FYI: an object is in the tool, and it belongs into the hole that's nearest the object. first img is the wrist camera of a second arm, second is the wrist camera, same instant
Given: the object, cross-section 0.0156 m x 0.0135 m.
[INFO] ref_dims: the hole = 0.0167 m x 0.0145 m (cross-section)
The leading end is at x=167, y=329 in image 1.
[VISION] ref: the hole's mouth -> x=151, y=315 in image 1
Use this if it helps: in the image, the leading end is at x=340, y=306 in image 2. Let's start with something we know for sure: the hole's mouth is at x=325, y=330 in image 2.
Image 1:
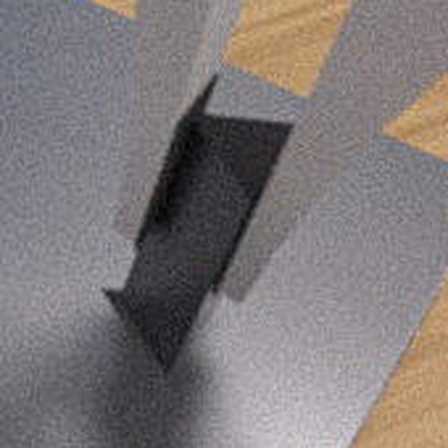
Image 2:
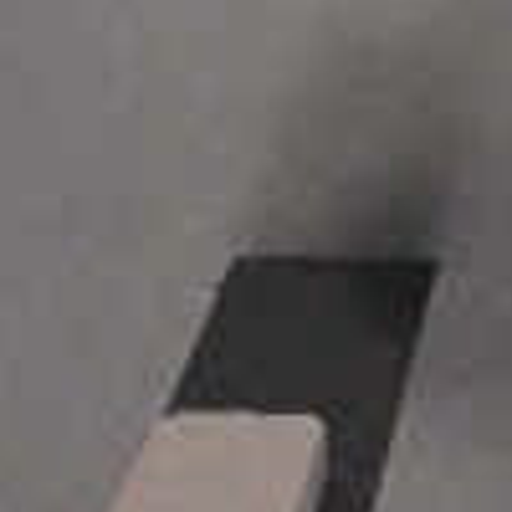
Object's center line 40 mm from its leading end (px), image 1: x=232, y=179
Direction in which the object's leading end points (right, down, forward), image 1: [-0.08, 0.54, 0.84]
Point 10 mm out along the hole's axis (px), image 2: x=294, y=432
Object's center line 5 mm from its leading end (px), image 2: x=325, y=350
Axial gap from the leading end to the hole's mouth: 1.1 mm
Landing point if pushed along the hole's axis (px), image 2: x=343, y=296
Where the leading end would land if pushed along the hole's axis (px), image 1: x=166, y=333
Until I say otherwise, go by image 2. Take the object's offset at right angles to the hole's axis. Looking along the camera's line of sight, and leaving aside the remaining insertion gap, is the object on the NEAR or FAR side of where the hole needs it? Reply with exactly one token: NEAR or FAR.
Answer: NEAR
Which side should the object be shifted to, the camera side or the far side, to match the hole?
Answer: The far side, 4.0 mm.
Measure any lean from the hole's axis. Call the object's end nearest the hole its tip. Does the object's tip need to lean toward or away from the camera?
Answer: It needs to lean toward the camera.
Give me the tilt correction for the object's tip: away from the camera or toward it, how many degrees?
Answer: Toward the camera, 6°
